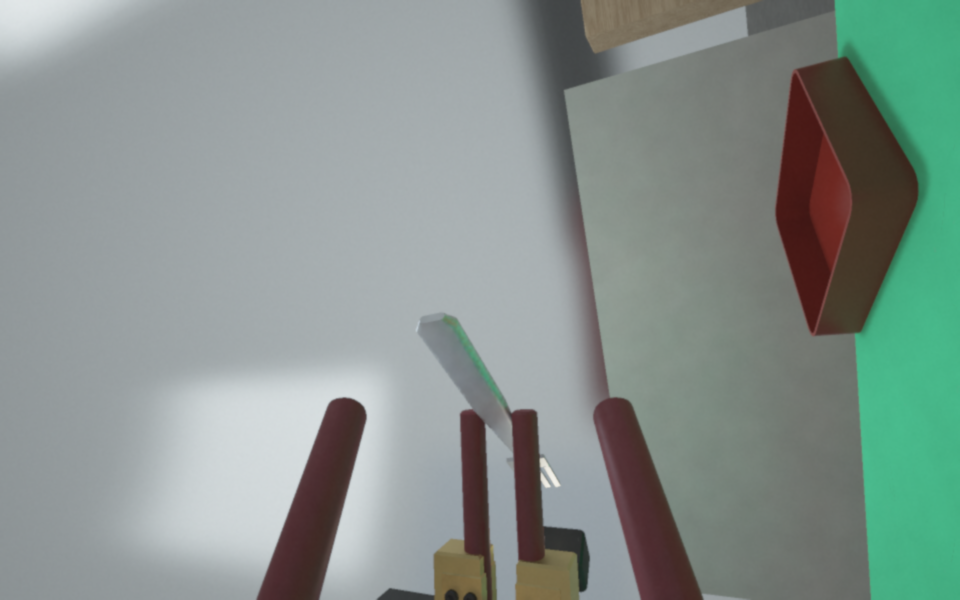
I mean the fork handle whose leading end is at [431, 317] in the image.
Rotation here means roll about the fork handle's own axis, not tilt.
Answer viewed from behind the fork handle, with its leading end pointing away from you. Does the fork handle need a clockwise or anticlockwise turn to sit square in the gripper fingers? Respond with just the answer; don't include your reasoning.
Anticlockwise
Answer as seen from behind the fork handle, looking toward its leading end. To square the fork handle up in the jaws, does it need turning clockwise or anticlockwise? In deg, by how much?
9° anticlockwise
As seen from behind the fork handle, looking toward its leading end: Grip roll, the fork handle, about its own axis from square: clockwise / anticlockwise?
Clockwise
